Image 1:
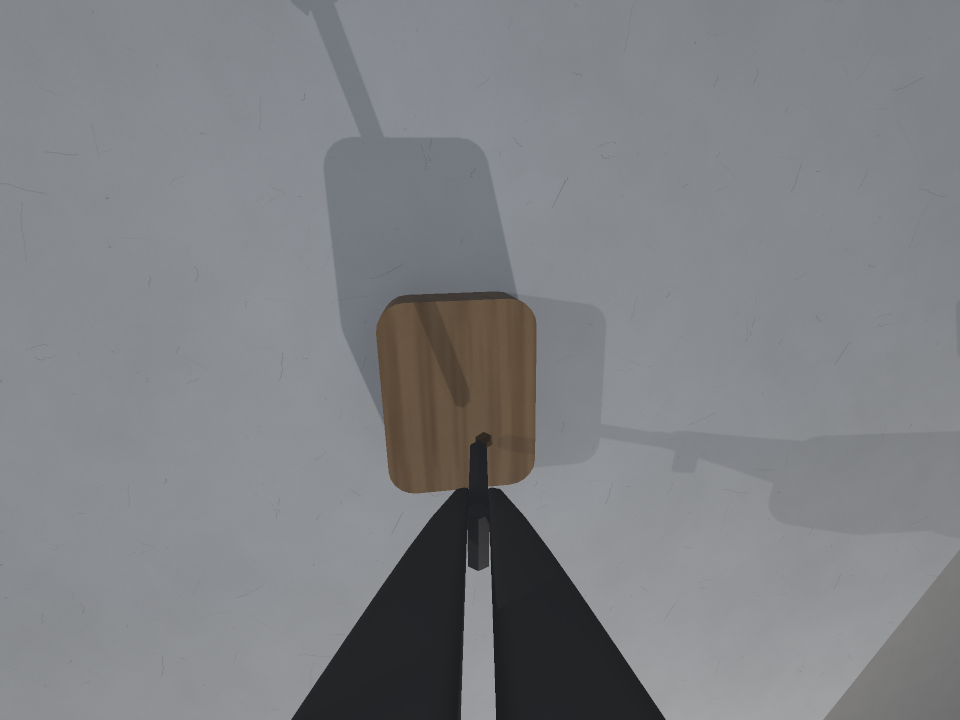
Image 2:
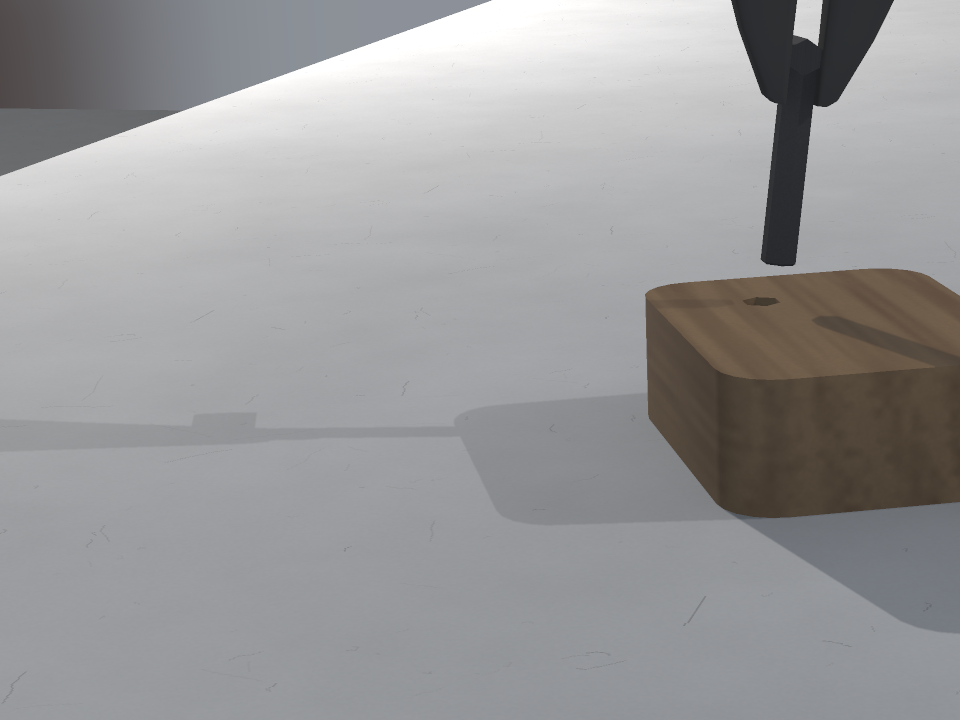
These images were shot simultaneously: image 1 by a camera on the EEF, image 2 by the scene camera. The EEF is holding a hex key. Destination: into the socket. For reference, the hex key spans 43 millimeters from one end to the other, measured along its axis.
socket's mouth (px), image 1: [483, 440]
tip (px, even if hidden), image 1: [478, 448]
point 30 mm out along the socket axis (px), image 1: [497, 483]
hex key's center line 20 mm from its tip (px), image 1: [478, 479]
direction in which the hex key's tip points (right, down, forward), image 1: [0.00, -0.30, 0.95]
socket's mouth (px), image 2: [761, 301]
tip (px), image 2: [777, 263]
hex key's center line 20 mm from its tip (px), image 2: [789, 159]
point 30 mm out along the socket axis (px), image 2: [759, 147]
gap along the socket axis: 7 mm
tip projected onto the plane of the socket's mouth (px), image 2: [778, 301]
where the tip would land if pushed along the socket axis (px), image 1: [475, 439]
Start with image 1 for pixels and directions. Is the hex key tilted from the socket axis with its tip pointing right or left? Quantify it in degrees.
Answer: 8 degrees right
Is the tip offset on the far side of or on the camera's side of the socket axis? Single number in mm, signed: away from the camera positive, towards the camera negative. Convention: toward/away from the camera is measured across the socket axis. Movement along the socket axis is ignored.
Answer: -2
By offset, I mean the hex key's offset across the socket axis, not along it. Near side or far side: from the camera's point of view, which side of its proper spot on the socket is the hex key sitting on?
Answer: Near side
